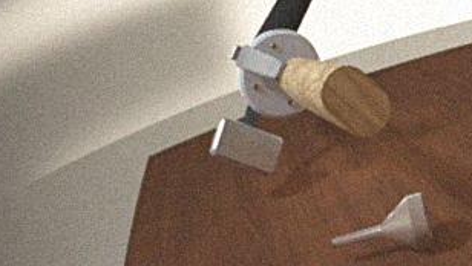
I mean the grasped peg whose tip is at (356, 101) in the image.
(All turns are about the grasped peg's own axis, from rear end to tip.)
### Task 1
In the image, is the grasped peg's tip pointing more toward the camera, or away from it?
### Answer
toward
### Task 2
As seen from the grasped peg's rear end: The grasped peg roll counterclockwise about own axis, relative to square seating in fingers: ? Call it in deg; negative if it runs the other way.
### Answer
15
